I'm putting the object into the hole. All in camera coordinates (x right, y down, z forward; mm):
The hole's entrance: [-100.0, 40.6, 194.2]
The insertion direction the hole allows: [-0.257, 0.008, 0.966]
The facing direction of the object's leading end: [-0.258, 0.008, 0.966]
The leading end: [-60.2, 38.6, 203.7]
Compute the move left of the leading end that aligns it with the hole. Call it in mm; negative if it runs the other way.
40.9
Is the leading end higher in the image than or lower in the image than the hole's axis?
higher
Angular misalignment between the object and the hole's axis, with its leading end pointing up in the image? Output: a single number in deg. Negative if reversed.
0
